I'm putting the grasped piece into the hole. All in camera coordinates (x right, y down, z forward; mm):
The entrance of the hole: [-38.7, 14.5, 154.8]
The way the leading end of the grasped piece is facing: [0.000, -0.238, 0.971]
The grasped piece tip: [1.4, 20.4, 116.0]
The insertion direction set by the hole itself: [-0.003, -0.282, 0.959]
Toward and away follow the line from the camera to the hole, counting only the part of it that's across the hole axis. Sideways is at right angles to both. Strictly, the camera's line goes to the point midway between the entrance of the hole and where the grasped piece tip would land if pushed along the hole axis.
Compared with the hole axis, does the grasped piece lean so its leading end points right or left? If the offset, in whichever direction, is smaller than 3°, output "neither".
neither

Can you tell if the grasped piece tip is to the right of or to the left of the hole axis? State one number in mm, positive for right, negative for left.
36

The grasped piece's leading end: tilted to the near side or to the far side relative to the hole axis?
far side

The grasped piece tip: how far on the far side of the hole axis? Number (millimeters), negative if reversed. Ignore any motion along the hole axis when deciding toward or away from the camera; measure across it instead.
-18
